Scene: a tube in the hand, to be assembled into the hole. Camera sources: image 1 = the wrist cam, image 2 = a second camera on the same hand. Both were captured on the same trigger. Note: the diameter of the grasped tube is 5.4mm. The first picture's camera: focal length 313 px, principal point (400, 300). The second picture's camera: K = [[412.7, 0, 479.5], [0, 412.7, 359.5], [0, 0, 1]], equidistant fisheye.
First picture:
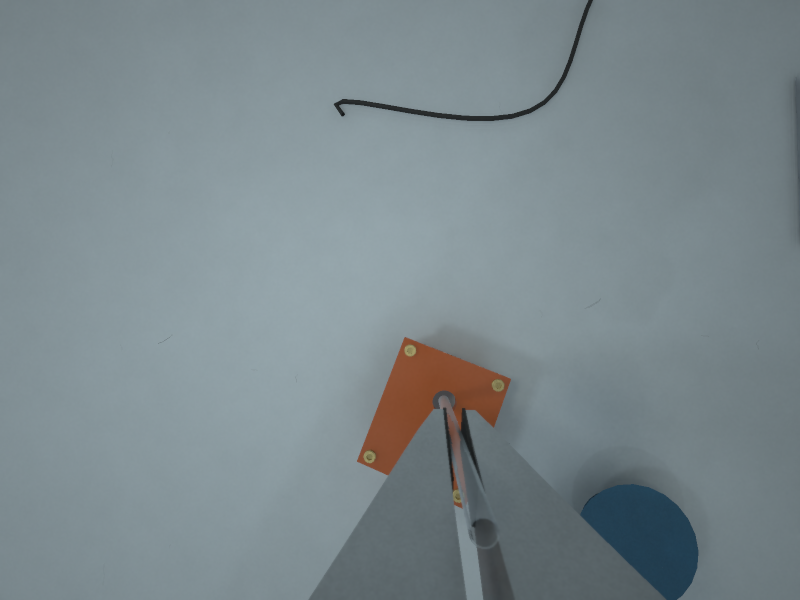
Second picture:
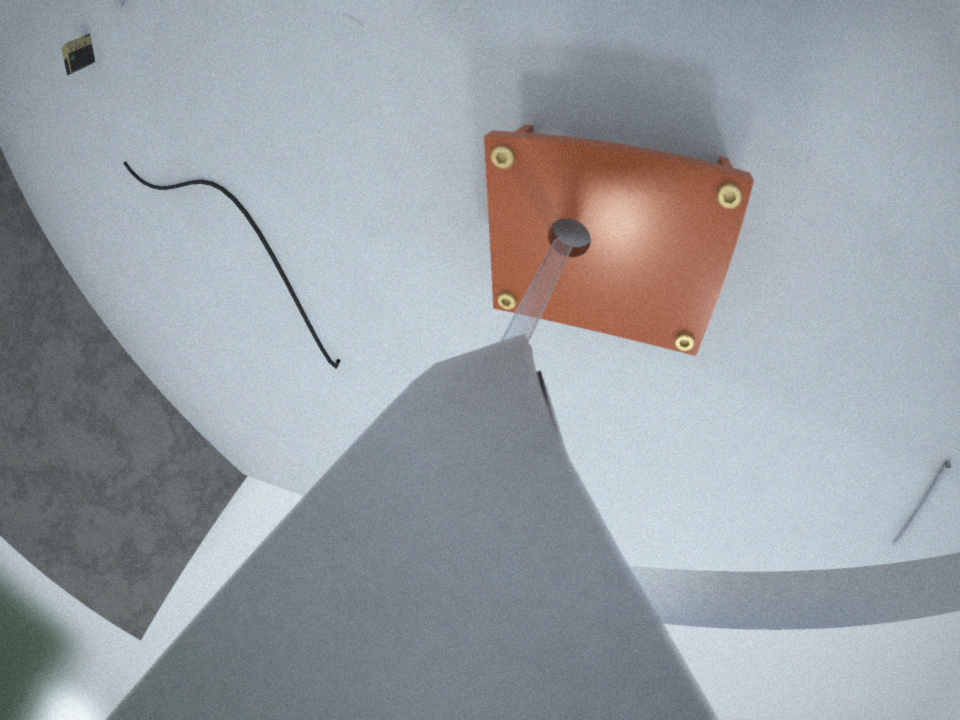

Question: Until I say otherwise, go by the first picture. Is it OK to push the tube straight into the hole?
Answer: Yes. It's lined up and straight, so slide it straight in.
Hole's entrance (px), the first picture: (444, 402)
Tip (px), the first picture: (443, 400)
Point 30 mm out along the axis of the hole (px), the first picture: (449, 418)
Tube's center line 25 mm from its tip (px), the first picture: (447, 413)
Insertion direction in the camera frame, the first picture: [0.07, 0.10, 0.99]
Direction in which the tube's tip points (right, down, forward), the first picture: [0.07, 0.10, 0.99]
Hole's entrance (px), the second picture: (569, 238)
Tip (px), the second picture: (562, 245)
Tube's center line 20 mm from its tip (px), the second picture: (543, 283)
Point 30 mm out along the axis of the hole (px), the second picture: (540, 298)
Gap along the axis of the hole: 2.7 mm
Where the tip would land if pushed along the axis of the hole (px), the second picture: (564, 240)
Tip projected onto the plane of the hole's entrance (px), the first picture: (443, 399)
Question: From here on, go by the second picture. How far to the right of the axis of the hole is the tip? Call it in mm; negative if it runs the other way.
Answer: -0.8
